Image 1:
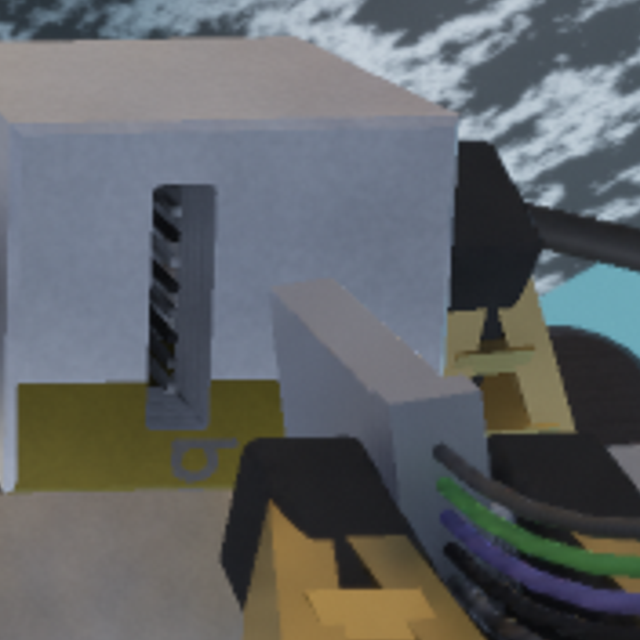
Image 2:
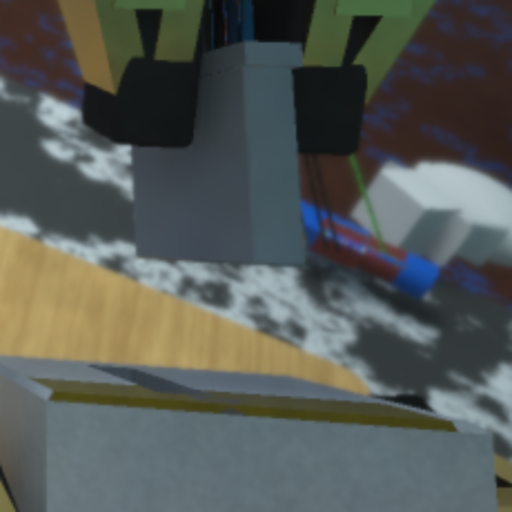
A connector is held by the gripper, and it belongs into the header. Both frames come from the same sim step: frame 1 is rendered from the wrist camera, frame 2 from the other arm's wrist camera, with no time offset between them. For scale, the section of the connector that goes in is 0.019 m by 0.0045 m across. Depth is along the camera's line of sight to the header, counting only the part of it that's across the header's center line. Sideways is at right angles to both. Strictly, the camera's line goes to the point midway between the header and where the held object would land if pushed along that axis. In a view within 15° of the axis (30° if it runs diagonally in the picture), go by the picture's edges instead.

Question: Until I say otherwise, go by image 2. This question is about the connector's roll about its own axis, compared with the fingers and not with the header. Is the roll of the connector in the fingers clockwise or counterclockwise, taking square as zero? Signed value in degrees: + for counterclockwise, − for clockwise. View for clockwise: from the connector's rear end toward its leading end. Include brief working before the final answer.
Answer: Across its leading end, its midline runs from [188, 261] to [235, 263]
Square in the fingers, that would run from [186, 261] to [237, 263]
So it's rolled about 9° counterclockwise
Final answer: 9
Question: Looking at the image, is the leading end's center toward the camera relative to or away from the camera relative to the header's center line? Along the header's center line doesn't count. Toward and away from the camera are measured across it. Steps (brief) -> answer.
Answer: Image 2: leading end at [211, 262], header at [143, 379]
Image 1: leading end at [315, 411], header at [181, 309]
Let g be the gap along the axis, d the offset away from image 2's camera, and s the offset to the right in image 2
s ≈ 5.8 mm
In image 2 it looks 11.1 mm out along the axis: 1.0 g + 0.1 d = 11.1
In image 1 it looks 1.9 mm across the axis (right is positive): 0.89 d + 0.45 s = 1.9
Solving: g = 11.2 mm, d = -0.8 mm
Final answer: Toward
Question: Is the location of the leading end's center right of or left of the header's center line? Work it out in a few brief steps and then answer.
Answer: Leading end at [211, 262], header at [143, 379]
Gap along the axis ≈ 11.2 mm
Pushed straight in, it lands at [215, 387]
Its miss has a component of 71.7 px right
Scale that way ≈ 12.27 px/mm
Offset = 71.7 / 12.27 = 5.8 mm
Final answer: Right
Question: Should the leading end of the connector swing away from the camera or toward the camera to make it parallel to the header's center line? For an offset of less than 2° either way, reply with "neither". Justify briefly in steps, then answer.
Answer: If it were straight, the connector would be seen about 90° from end-on
It's seen about 89° from end-on
Its rear end leans 90 - 89 = 1° toward the camera, so its leading end points away from the camera
Final answer: neither
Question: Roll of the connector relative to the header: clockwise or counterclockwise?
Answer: Counterclockwise
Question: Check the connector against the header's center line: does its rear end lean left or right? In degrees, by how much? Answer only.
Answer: Left, 1°
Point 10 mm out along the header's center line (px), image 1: [233, 364]
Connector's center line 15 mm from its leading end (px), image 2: [203, 102]
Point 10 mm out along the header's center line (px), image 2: [142, 271]
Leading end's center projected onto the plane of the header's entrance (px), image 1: [248, 344]
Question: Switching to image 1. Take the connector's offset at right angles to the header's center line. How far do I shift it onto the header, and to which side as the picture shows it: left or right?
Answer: 5.2 mm to the left
